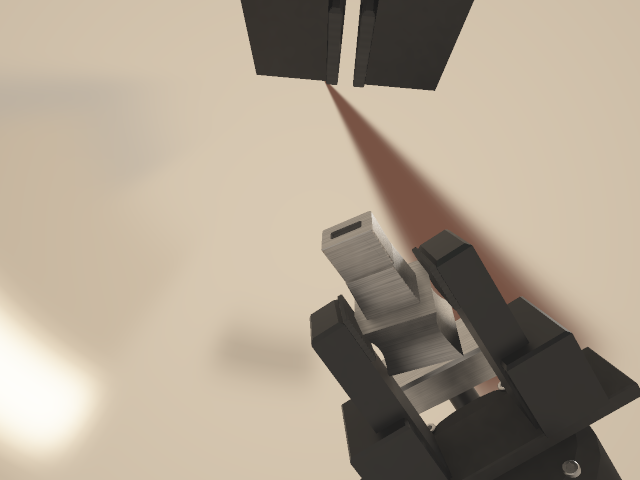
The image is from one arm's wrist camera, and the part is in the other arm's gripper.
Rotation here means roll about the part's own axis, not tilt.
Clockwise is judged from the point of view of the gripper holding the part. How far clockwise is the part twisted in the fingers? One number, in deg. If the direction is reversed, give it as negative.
-18
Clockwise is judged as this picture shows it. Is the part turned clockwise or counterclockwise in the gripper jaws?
clockwise
